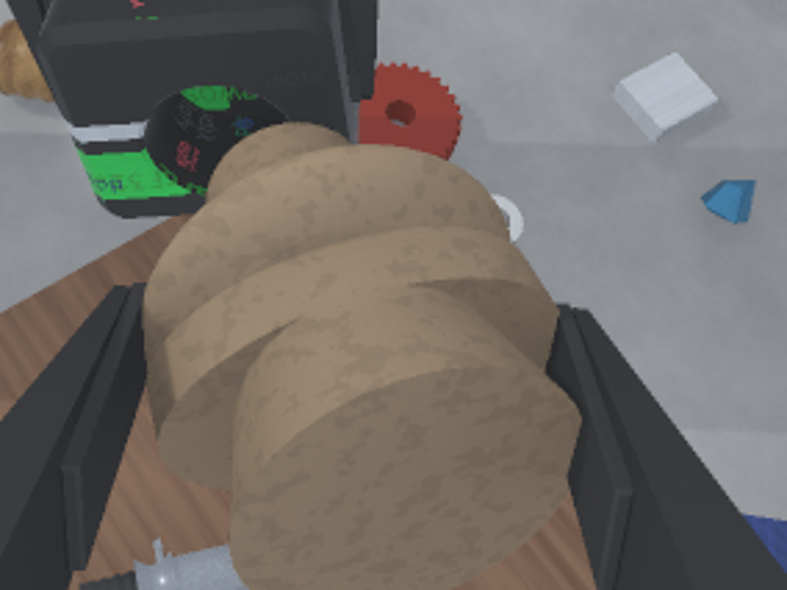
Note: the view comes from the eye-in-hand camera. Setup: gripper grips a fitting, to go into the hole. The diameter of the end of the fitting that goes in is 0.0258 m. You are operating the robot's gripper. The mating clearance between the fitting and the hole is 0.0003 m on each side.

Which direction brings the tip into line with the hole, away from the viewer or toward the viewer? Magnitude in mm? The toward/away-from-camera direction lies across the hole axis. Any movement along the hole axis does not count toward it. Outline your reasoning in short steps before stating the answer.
Tip at (284, 186), hole at (221, 148)
Gap along the axis ≈ 13.4 mm
Pushed straight in, it lands at (290, 130)
Its miss has a component of 26.8 px toward the viewer
Scale that way ≈ 4.29 px/mm
Offset = 26.8 / 4.29 = 6.2 mm
=> 6.2 mm away
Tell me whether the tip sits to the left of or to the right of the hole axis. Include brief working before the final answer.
Tip at (284, 186), hole at (221, 148)
Gap along the axis ≈ 13.4 mm
Pushed straight in, it lands at (290, 130)
Its miss has a component of 66.4 px to the right
Scale that way ≈ 5.92 px/mm
Offset = 66.4 / 5.92 = 11.2 mm
=> Right
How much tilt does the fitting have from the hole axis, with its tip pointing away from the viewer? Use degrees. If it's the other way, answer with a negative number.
+10
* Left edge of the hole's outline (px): (143, 137)
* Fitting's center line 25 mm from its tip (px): (327, 290)
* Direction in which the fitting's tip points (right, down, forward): [-0.31, -0.59, 0.75]
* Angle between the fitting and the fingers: 22°
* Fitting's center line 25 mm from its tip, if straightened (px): (272, 310)
